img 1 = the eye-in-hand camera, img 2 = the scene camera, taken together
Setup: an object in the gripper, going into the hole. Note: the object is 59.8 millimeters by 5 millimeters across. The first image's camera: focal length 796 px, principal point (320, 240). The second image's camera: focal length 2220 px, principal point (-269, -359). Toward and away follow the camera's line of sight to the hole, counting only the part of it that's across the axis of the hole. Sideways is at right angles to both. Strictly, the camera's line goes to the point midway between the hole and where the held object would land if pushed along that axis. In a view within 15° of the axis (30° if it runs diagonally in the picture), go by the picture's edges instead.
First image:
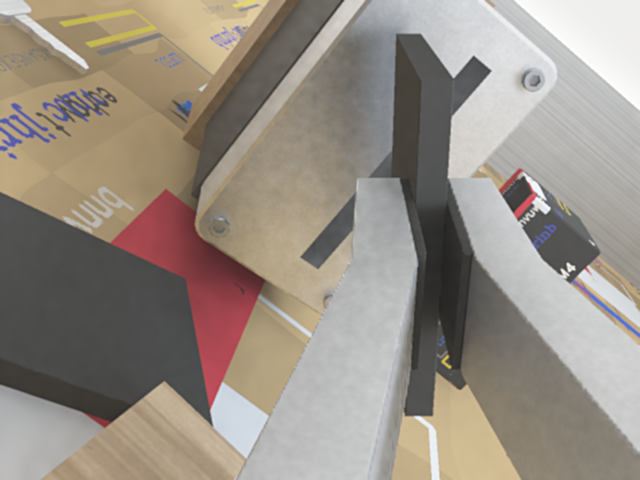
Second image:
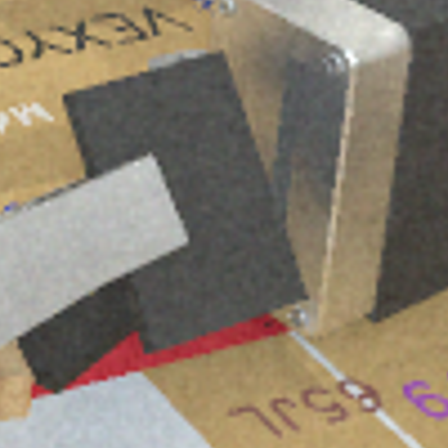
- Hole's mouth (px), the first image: (391, 168)
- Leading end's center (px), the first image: (402, 175)
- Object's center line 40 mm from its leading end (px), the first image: (423, 249)
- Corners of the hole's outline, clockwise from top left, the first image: (473, 55), (492, 70), (318, 269), (299, 257)
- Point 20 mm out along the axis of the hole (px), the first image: (405, 204)
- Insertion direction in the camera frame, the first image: [-0.06, -0.44, 0.90]
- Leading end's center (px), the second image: (259, 173)
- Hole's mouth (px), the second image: (282, 171)
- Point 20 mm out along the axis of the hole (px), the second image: (224, 195)
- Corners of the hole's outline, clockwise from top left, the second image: (287, 55), (305, 65), (277, 284), (260, 273)
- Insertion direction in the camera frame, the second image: [0.82, -0.15, 0.55]
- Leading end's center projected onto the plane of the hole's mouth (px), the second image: (283, 164)
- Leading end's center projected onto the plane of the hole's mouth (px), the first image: (397, 161)
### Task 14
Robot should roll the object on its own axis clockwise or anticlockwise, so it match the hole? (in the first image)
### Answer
clockwise
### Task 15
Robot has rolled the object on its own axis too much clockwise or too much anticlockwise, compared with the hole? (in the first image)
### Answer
anticlockwise
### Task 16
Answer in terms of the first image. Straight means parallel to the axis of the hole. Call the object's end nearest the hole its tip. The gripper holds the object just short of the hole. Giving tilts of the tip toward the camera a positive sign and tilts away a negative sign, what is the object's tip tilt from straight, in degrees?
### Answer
-5°
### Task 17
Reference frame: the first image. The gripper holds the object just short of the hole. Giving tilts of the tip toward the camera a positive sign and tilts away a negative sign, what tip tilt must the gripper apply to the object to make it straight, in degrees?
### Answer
+5°
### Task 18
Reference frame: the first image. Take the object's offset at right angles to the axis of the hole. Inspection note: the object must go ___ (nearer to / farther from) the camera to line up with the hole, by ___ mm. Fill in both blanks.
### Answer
Farther from, 1.0 mm
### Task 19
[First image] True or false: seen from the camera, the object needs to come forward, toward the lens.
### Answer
False
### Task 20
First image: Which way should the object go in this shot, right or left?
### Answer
It should go left.
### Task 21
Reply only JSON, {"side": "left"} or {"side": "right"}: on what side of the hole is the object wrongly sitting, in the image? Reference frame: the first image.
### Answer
{"side": "right"}
